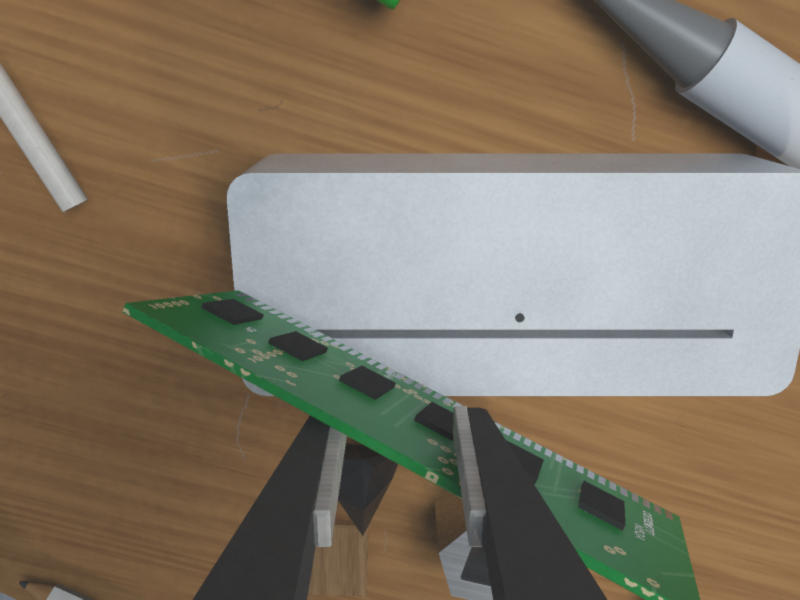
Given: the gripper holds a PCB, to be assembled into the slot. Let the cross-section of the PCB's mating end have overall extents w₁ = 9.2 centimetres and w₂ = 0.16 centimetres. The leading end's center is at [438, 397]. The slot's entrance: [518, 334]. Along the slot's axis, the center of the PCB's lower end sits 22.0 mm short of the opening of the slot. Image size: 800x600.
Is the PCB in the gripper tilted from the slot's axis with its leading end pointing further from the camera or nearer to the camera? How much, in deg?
Further, 19°

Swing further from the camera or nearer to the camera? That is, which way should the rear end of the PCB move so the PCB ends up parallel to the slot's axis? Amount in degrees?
Further, 19°

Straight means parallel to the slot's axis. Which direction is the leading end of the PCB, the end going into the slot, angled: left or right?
right

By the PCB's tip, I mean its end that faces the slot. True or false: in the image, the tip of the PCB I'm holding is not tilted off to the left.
True

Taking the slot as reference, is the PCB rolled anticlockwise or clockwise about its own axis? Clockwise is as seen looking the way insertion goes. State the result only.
Clockwise

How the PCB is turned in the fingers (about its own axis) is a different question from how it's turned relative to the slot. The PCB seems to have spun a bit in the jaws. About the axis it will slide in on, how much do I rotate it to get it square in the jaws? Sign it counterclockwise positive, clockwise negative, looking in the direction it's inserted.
24°

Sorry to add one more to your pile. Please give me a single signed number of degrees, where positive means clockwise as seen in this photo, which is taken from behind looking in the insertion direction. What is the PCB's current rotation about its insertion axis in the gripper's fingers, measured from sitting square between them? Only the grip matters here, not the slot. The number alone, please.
24

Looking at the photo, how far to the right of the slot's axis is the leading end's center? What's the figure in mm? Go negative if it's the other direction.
-18.6

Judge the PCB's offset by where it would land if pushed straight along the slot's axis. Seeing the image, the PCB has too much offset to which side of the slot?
The left
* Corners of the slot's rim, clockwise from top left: [312, 329], [725, 329], [723, 338], [313, 338]
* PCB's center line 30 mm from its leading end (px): [389, 439]
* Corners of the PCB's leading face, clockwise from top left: [248, 294], [666, 509], [662, 517], [245, 302]
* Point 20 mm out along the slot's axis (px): [536, 374]
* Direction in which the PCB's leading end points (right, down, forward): [0.29, -0.07, 0.95]
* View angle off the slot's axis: 24°
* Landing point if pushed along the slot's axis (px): [433, 350]
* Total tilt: 23°
